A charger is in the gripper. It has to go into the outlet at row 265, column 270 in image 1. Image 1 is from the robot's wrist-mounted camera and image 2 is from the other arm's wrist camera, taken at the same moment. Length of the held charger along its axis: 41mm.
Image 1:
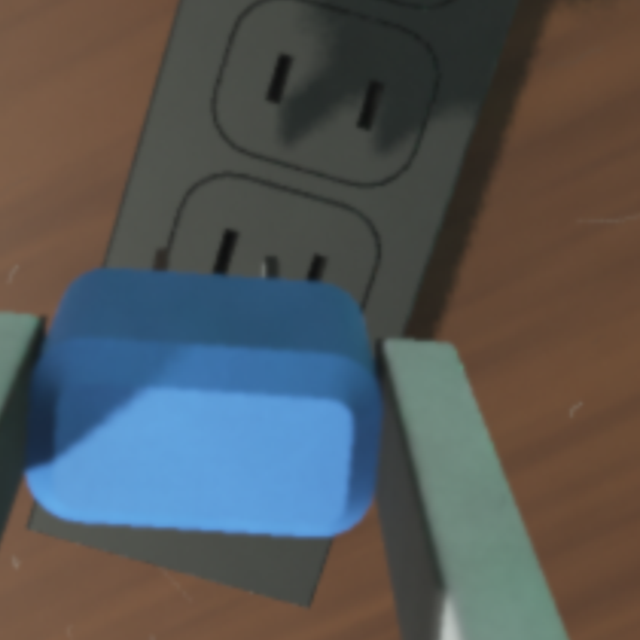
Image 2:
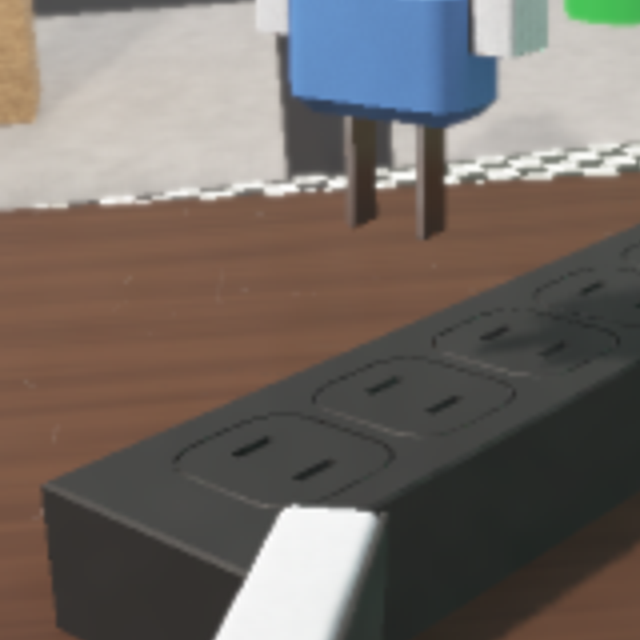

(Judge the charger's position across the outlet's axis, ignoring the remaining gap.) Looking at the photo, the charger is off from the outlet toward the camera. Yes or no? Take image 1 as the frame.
Yes

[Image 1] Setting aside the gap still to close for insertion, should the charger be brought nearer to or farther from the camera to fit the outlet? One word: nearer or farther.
farther

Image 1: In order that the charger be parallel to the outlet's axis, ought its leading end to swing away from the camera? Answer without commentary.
no

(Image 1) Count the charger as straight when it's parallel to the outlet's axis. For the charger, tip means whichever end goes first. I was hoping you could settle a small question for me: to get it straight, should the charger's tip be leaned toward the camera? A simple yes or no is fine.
Yes

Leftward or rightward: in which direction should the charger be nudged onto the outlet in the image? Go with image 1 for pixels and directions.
Rightward

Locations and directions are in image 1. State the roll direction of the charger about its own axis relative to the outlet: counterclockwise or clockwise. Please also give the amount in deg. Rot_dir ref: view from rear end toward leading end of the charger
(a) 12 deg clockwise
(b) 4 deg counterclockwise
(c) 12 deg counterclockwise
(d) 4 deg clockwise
c

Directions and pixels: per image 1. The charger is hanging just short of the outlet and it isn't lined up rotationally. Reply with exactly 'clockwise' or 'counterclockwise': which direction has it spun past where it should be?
counterclockwise

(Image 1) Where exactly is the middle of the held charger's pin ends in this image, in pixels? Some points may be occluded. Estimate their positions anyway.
[215, 276]

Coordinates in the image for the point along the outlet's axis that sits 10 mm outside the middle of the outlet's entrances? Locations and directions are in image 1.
[268, 296]

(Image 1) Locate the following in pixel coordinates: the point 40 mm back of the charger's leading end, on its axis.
[202, 450]

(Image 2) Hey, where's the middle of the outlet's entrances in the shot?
[414, 394]

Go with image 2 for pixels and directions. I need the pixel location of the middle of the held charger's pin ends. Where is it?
[396, 230]

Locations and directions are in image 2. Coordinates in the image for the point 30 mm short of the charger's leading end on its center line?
[394, 38]

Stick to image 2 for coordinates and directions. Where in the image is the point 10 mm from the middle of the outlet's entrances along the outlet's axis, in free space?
[410, 333]

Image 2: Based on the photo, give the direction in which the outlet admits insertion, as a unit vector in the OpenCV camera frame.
[0.03, 0.97, 0.22]

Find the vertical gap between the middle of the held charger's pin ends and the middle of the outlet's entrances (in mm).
23 mm

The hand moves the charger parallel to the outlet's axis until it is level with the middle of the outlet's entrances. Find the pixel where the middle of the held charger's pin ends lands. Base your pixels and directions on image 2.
[404, 369]

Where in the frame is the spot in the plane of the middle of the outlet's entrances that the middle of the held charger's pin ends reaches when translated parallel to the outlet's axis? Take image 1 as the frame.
[225, 207]

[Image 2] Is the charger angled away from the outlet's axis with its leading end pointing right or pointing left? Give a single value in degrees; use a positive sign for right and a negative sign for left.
-3

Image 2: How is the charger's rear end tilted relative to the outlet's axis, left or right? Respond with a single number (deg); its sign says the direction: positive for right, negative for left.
3
